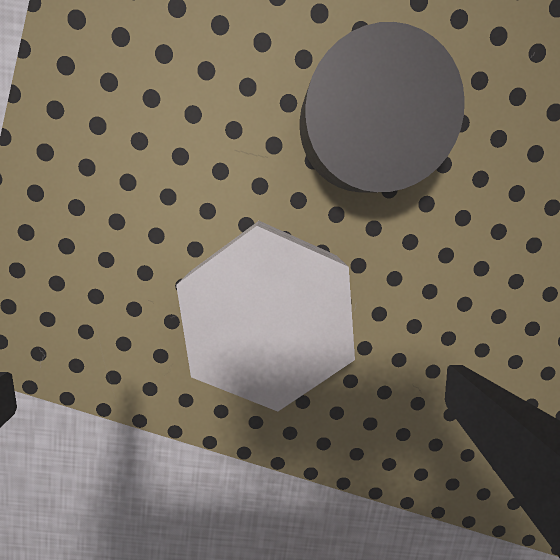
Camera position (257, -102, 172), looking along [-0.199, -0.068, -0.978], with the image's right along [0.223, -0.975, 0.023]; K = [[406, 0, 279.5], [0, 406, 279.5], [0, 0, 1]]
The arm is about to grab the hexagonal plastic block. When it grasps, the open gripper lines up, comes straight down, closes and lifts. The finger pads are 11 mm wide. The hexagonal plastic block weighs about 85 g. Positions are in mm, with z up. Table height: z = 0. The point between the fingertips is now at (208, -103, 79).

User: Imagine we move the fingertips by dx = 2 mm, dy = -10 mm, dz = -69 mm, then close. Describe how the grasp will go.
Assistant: It's held firmly, and lifts cleanly.

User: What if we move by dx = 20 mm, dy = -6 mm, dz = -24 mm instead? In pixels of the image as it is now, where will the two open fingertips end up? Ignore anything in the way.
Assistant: (90, 296) and (451, 291)

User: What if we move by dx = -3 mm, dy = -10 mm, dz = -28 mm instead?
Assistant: (100, 364) and (436, 359)

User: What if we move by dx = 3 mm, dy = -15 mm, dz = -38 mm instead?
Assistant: (129, 339) and (442, 334)
